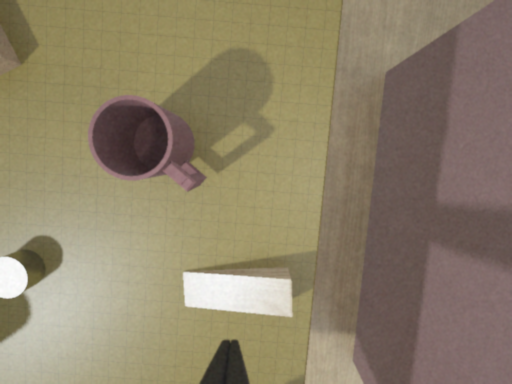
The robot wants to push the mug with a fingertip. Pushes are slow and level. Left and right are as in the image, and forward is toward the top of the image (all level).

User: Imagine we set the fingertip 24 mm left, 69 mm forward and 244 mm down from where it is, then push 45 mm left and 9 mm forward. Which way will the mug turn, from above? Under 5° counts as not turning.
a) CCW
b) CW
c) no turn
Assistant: c
